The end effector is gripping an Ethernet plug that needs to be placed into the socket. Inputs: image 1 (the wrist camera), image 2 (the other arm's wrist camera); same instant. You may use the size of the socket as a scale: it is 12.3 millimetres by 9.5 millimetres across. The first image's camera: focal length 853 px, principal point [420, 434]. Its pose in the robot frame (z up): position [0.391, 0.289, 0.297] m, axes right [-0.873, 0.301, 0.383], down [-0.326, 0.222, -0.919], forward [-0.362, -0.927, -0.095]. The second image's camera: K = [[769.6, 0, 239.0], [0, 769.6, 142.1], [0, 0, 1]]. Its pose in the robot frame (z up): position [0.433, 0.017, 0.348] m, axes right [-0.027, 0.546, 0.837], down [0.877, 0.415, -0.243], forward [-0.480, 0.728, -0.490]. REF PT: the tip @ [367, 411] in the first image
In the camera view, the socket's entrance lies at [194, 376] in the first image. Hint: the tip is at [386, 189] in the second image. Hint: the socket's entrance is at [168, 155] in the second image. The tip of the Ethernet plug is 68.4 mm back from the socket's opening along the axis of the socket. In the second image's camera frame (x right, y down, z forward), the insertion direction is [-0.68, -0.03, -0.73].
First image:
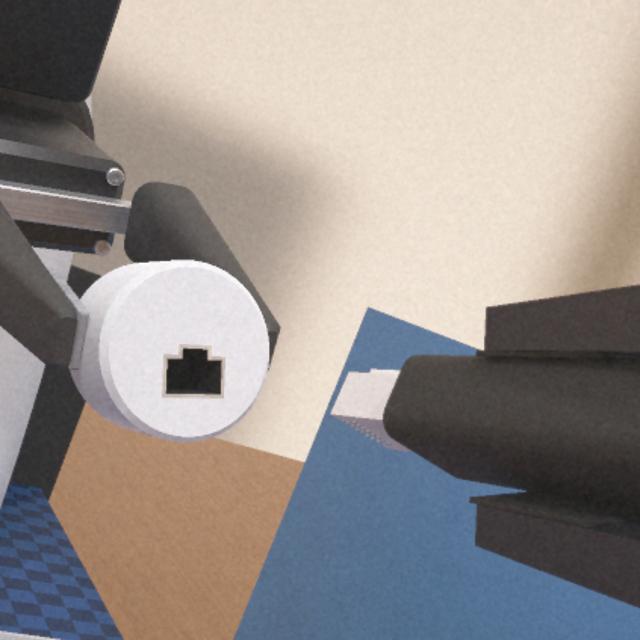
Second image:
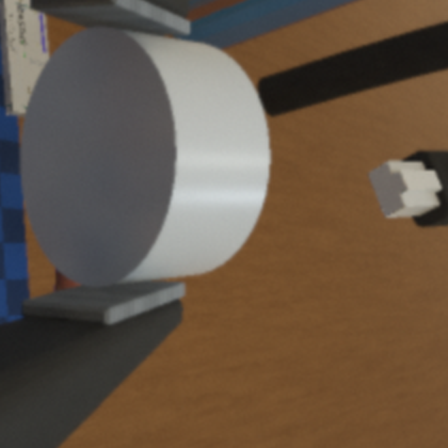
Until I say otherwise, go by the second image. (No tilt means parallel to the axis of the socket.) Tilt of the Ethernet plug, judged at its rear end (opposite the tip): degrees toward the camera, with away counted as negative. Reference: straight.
2°
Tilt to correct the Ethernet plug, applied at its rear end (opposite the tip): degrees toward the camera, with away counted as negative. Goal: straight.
-2°
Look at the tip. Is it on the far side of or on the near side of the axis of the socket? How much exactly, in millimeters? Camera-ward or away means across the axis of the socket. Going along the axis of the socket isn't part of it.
0 mm
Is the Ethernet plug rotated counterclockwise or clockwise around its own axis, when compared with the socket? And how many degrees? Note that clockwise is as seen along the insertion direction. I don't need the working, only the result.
Clockwise, 26°
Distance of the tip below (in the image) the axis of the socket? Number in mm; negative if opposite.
7
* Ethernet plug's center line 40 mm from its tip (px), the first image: [592, 434]
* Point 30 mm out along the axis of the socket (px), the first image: [269, 388]
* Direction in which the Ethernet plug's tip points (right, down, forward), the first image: [-0.66, -0.08, 0.75]
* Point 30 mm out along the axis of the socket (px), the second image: [281, 158]
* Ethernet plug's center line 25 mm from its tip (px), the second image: [442, 188]
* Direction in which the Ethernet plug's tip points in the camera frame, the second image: [-0.71, -0.03, -0.70]
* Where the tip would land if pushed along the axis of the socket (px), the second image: [167, 194]
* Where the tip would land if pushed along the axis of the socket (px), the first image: [164, 376]
